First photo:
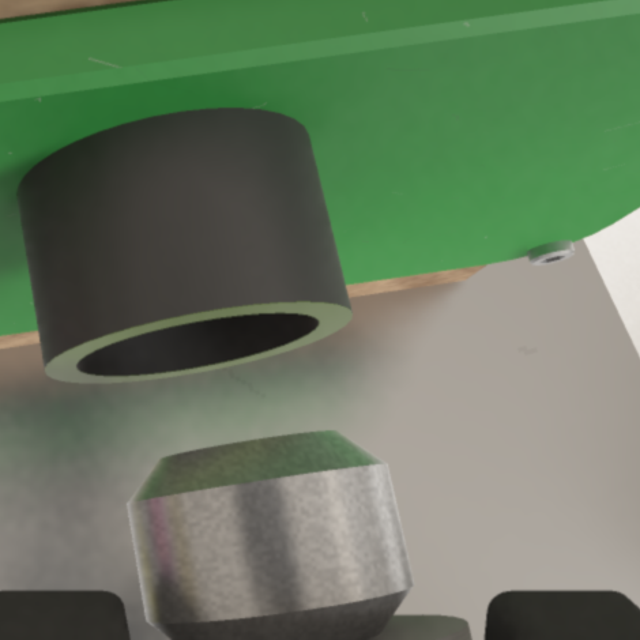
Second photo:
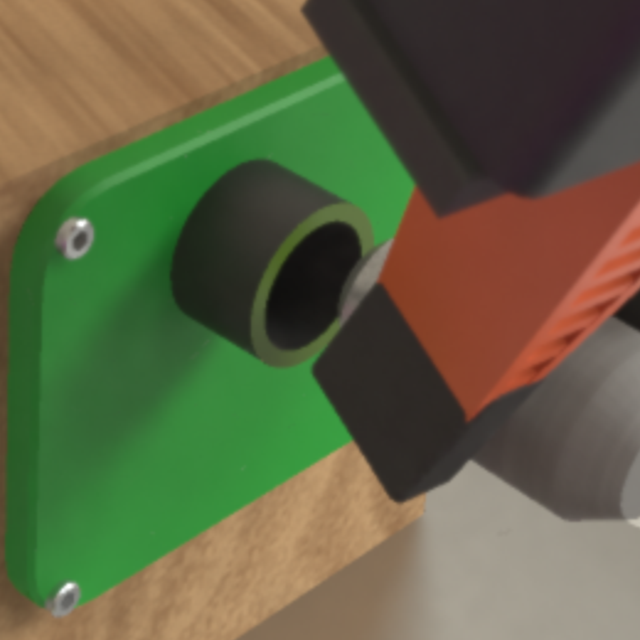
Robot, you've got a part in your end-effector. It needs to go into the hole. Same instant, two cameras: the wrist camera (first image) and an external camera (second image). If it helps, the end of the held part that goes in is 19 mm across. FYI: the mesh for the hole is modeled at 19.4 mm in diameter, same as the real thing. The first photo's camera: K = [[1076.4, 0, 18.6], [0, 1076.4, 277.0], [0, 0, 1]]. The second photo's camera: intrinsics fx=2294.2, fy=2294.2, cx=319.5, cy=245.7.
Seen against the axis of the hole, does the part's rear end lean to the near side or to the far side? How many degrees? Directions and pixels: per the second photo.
1° to the far side
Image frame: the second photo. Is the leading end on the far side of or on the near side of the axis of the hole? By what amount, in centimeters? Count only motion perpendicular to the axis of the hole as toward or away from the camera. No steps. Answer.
0.14 cm to the near side
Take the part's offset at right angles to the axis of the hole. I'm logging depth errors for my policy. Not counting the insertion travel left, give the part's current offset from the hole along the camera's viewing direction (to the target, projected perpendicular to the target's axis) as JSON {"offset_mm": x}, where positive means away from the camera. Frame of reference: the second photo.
{"offset_mm": -1.4}
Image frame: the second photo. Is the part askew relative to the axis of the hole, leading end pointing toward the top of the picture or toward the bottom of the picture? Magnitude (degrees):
2° up
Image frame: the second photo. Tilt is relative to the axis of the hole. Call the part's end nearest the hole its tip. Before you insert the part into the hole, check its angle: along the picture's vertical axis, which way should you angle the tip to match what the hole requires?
Down
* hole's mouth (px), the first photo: (196, 346)
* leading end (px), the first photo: (246, 446)
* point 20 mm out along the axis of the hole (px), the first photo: (247, 605)
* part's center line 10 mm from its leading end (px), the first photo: (273, 584)
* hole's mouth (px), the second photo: (313, 286)
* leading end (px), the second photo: (372, 285)
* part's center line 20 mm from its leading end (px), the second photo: (488, 356)
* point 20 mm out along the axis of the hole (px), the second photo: (426, 351)
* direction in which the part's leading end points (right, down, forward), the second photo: [-0.73, -0.45, 0.52]
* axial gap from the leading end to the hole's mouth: 0.87 cm
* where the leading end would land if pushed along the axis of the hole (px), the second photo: (323, 257)
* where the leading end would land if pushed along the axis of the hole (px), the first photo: (223, 332)
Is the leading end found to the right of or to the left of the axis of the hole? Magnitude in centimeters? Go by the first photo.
0.23 cm right
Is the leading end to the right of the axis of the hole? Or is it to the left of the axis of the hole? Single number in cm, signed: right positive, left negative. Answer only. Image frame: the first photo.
0.23
